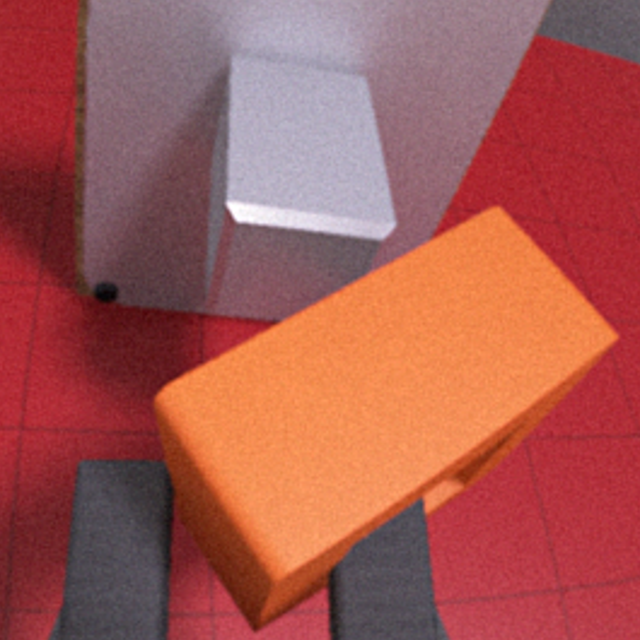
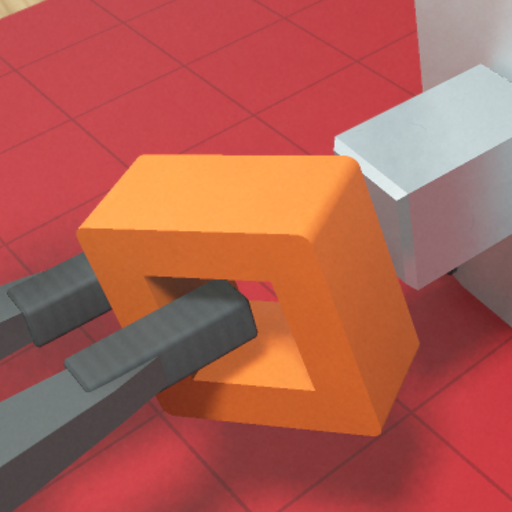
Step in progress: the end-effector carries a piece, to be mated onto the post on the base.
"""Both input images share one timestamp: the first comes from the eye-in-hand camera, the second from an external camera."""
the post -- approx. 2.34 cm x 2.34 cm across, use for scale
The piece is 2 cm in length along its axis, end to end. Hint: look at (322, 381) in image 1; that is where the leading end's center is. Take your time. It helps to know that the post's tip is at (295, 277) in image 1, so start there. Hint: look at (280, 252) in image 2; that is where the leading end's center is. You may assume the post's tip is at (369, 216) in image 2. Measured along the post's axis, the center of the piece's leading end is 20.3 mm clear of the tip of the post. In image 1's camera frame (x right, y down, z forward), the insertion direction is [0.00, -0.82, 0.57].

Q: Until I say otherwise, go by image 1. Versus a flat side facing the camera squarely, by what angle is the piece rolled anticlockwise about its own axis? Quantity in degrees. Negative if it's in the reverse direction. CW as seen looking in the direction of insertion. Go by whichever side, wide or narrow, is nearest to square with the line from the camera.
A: -21

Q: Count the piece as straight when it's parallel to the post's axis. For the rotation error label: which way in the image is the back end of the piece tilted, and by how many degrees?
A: Right, 32°

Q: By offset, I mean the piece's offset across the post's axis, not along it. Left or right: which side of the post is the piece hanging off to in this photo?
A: right

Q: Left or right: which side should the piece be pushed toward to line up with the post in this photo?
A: left

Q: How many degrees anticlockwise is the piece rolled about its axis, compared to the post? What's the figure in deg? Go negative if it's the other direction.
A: 10

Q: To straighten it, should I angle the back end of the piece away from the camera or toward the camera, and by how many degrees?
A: Toward the camera, 11 degrees

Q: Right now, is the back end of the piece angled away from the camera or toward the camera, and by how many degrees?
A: Away from the camera, 11 degrees

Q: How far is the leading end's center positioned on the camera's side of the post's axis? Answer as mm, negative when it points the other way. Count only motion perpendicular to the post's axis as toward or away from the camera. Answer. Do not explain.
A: 3.8

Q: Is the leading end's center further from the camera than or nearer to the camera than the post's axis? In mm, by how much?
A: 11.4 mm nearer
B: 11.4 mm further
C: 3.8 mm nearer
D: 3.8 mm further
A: C
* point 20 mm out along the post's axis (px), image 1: (300, 396)
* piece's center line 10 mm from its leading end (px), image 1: (370, 445)
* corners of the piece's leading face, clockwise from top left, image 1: (149, 392), (503, 199), (415, 375), (178, 519)
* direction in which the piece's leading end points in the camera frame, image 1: [-0.54, -0.75, 0.39]
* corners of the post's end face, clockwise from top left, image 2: (333, 150), (396, 200), (405, 283), (345, 230)
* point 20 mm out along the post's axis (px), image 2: (279, 265)
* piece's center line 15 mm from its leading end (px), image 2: (242, 312)
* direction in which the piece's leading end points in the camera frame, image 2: [0.31, -0.53, 0.79]
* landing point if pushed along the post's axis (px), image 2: (372, 202)
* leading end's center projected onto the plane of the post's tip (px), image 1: (313, 259)

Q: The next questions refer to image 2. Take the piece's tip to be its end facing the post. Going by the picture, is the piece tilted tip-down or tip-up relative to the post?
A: tip-up

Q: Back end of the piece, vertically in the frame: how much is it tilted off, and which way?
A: 23°, down
